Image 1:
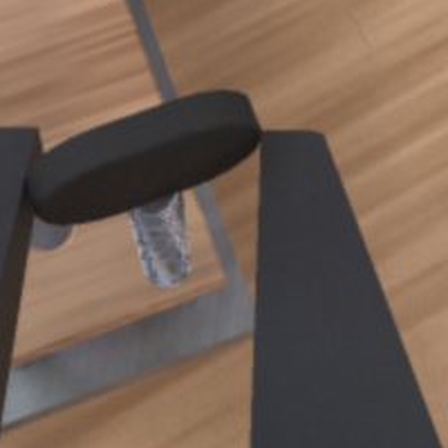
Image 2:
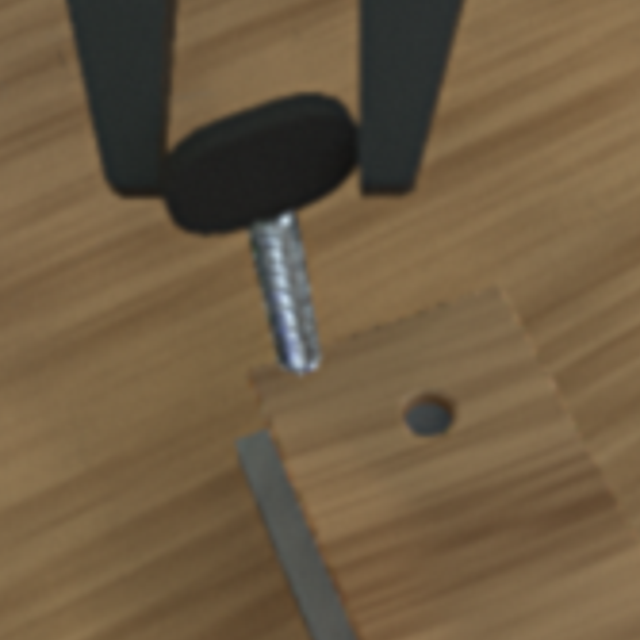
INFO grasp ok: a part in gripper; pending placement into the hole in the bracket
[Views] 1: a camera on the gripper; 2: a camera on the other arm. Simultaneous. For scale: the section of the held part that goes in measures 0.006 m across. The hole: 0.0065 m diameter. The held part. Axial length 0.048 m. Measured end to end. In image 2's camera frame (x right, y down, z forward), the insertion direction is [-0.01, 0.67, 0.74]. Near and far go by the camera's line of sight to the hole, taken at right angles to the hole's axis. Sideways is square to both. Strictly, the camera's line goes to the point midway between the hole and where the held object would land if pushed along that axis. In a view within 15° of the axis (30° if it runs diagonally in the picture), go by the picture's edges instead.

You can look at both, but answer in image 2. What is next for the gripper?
Swing the part's top 2° to the right, pivoting on its leading end. Move the part 16.3 mm to the right and 6.8 mm nearer to the camera. Then guide it straight in.
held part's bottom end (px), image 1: (167, 265)
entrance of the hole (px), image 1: (47, 224)
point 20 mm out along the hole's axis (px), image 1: (15, 181)
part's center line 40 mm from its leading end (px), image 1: (147, 162)
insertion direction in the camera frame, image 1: [0.01, 0.42, 0.91]
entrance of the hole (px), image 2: (428, 412)
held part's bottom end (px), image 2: (298, 354)
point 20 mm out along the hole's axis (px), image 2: (429, 329)
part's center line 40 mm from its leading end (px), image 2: (261, 168)
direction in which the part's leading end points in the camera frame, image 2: [0.03, 0.65, 0.76]
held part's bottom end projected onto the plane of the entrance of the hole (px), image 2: (300, 373)
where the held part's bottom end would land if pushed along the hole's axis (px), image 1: (170, 273)

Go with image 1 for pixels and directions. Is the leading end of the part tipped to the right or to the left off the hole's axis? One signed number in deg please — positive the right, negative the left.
-3
